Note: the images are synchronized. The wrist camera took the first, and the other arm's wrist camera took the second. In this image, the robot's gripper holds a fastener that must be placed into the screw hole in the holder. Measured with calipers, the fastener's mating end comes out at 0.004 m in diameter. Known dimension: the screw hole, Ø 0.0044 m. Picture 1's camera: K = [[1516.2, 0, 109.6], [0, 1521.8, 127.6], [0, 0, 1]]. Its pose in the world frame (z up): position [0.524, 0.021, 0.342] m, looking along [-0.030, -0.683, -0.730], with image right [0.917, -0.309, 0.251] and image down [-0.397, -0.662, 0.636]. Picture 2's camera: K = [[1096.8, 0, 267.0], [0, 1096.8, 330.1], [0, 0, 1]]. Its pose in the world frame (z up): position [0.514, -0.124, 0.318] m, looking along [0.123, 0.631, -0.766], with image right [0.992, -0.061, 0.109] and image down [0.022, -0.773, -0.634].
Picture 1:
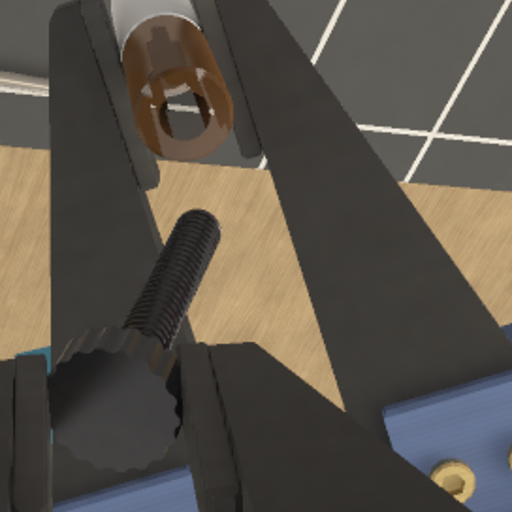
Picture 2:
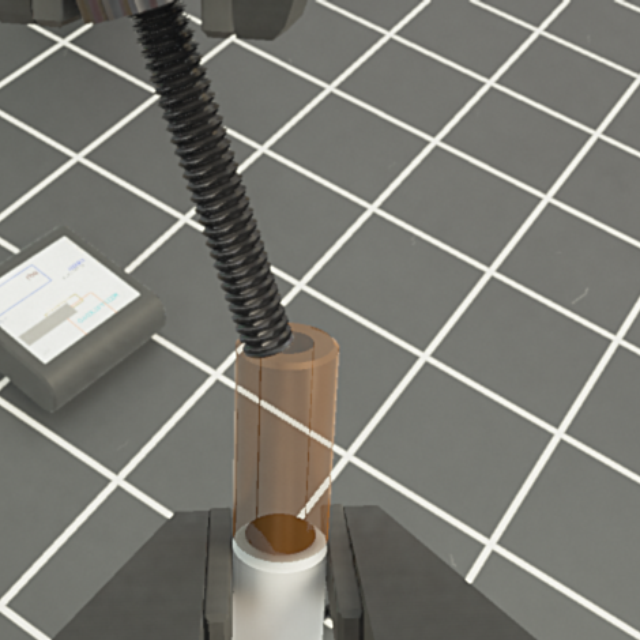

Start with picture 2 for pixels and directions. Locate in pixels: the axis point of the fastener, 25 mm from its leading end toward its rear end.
(156, 9)
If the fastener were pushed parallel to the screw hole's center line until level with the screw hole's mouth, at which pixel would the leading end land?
(268, 391)
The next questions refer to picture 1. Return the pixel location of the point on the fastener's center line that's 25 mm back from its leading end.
(124, 381)
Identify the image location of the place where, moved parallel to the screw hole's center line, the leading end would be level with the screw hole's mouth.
(194, 213)
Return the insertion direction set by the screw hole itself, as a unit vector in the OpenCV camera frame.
[-0.05, -0.30, 0.95]
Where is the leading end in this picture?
(199, 228)
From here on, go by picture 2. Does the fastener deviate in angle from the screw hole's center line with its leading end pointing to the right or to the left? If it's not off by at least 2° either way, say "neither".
Right
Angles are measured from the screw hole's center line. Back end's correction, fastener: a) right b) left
a
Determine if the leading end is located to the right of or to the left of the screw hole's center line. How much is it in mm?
Left, 1.4 mm
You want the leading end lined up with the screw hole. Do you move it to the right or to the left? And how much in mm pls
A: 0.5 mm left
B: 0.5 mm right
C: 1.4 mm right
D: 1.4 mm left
C
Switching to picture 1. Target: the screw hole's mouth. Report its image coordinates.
(184, 115)
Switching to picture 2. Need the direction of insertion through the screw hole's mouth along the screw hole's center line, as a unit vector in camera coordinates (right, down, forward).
[-0.03, 0.91, 0.42]
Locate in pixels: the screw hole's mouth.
(287, 342)
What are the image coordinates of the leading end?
(269, 346)
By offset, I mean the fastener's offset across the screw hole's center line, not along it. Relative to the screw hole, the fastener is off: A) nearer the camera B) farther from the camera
A
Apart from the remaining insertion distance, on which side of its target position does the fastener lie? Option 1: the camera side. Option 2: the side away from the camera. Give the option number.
1
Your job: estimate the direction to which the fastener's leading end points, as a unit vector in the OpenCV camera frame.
[0.29, 0.87, 0.39]
